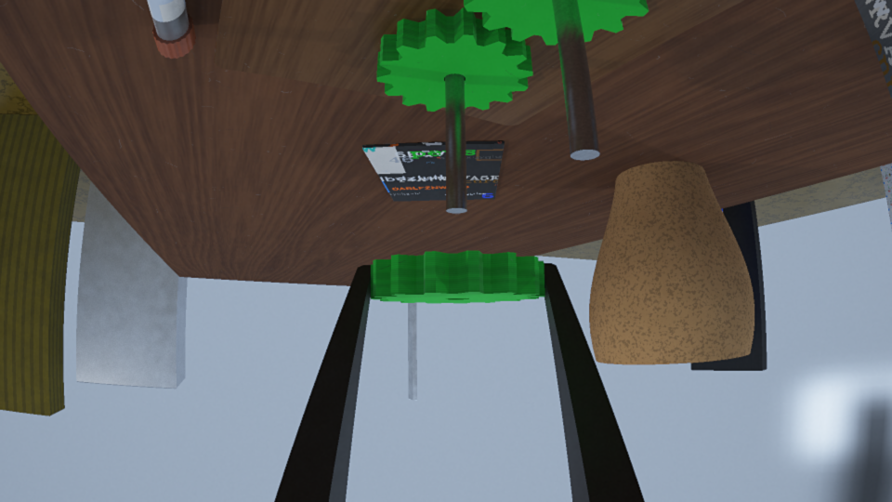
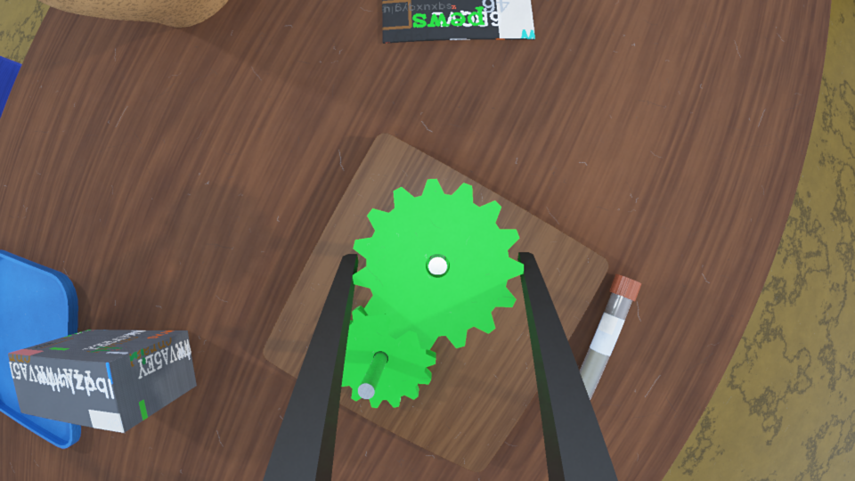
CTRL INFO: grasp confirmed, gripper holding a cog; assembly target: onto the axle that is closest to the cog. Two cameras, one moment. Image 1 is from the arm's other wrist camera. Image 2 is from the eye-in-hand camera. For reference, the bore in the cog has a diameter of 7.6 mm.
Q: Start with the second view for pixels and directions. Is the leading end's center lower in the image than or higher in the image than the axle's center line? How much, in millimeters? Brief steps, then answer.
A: Leading end at (437, 263), axle at (437, 266)
Gap along the axis ≈ 17.0 mm
Pushed straight on, it lands at (437, 260)
Its miss has a component of 6.5 px up in the image
Scale that way ≈ 2.66 px/mm
Offset = 6.5 / 2.66 = 2.4 mm
So: Higher, 2.4 mm
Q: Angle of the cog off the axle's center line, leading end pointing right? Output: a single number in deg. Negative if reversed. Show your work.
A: Leading end at (437, 263)
10 mm back along its center line: (437, 265)
If it were straight, that would be at (437, 265)
The difference has a component of 0.0 px left
At about 3.17 px/mm, that's 0.0 / 3.17 = 0.0 mm
Its back end leans asin(0.0 / 10) = 0° that way
So: 0
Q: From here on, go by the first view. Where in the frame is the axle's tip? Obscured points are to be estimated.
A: (456, 210)
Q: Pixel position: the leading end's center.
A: (457, 264)
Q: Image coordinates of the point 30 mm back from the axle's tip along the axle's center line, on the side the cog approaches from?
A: (457, 305)
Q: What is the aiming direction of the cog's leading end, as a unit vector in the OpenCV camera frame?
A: [-0.01, -0.99, 0.16]
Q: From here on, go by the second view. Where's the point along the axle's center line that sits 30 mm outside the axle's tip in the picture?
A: (437, 274)
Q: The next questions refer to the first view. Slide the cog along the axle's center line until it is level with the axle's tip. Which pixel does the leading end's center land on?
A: (456, 212)
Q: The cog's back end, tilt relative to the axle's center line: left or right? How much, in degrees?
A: 0°
